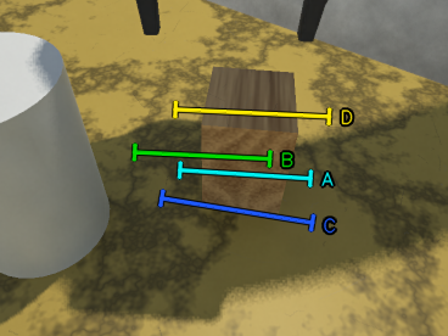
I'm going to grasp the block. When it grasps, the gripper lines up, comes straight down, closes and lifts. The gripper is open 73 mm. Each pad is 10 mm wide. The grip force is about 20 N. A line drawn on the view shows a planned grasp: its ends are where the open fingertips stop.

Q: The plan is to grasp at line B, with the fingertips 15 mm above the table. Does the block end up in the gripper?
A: No
